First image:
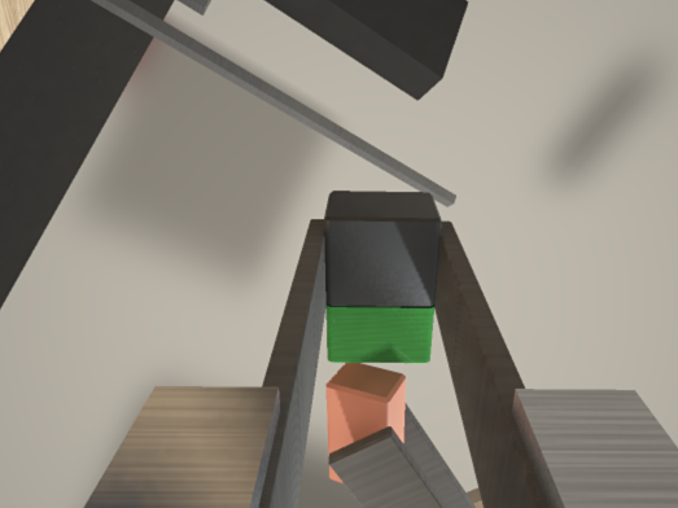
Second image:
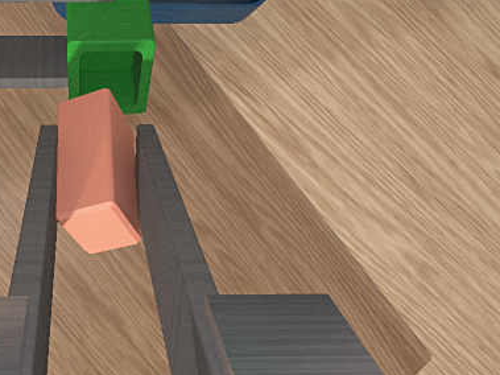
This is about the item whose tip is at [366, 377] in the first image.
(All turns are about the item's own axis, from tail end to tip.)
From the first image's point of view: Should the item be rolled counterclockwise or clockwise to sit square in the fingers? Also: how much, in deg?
counterclockwise, 25°
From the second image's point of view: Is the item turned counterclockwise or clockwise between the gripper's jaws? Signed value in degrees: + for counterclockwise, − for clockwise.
25
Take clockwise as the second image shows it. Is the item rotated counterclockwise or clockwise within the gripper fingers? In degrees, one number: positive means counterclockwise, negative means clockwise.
25
